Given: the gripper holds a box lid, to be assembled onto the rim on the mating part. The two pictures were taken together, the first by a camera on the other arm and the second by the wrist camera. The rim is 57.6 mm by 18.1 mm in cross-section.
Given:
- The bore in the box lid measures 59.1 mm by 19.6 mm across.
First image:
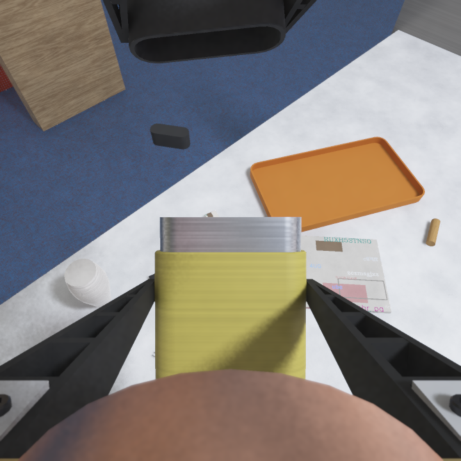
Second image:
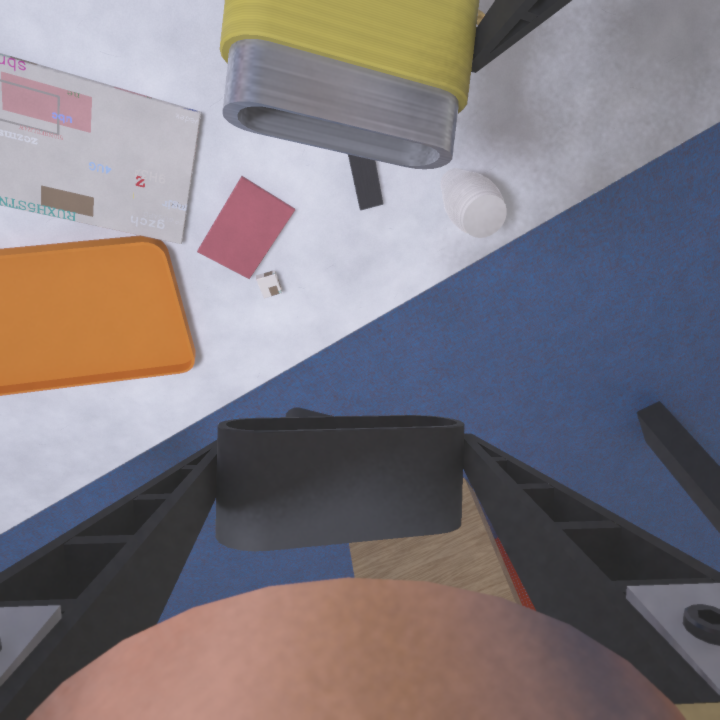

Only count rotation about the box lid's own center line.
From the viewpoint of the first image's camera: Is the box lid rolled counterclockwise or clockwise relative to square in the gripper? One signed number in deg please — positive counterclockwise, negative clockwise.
17
